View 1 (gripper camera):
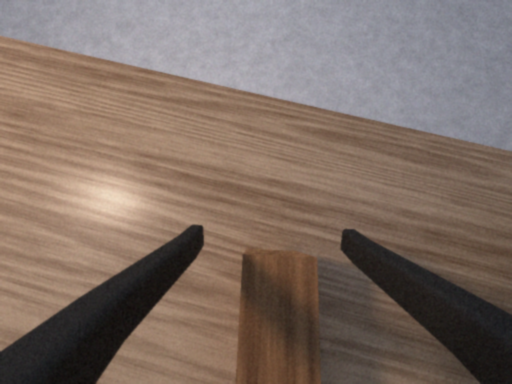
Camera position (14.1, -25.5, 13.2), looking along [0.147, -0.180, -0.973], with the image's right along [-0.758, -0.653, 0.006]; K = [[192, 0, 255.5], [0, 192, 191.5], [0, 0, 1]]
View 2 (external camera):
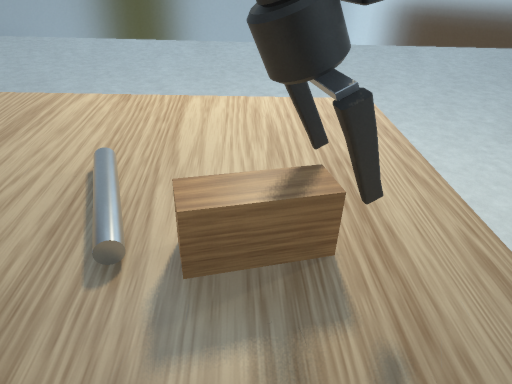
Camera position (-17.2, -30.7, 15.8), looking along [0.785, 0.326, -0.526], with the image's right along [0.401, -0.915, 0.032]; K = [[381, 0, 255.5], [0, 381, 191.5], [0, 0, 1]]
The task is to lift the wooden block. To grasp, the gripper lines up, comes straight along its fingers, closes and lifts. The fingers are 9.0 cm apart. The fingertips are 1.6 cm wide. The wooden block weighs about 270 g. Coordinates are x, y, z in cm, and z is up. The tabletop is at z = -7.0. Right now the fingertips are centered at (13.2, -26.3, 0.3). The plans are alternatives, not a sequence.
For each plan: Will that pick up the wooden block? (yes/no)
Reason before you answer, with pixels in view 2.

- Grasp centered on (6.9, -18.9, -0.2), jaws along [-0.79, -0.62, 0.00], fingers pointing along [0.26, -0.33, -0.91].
Open fingertips: (225, 161) and (248, 217)
Their height above the table: 6.8 cm
Way in: clear.
The fingers overlap it by 0.3 cm from their tips.
Width at the pads: 4.8 cm
Once gripped, the pads press on it head-on.
Weight: about 270 g
Center of mass: (256, 218)
The pads can hold that.
Answer: yes

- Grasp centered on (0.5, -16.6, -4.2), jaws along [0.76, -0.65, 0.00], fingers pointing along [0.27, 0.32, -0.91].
Open fingertips: (109, 279) and (226, 246)
Their height above the table: 2.8 cm
Way in: a finger hits the wooden block at (235, 224).
Answer: no

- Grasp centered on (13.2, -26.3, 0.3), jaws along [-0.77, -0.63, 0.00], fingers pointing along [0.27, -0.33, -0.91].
Open fingertips: (322, 146) and (369, 194)
Their height above the table: 7.3 cm
Way in: clear.
Between the pads: nothing. They close 0.5 cm to the side of it.
Answer: no

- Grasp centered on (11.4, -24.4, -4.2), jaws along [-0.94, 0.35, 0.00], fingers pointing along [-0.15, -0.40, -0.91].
Open fingertips: (279, 235) and (339, 196)
Their height above the table: 2.8 cm
Way in: a finger hits the wooden block at (252, 186).
Answer: no

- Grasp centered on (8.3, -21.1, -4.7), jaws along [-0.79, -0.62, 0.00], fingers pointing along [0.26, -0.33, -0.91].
Open fingertips: (252, 200) and (280, 261)
Their height above the table: 2.3 cm
Way in: clear.
The fingers overlap it by 5.2 cm from their tips.
Width at the pads: 4.9 cm
Once gripped, the pads press on it head-on.
Weight: about 270 g
Center of mass: (256, 218)
The pads can hold that.
Answer: yes

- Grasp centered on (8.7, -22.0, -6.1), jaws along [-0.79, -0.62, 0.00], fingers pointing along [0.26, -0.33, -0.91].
Open fingertips: (262, 212) and (291, 274)
Their height above the table: 0.9 cm
Way in: clear.
The fingers overlap it by 6.8 cm from their tips.
Width at the pads: 4.9 cm
Once gripped, the pads press on it head-on.
Weight: about 270 g
Center of mass: (256, 218)
The pads can hold that.
Answer: yes
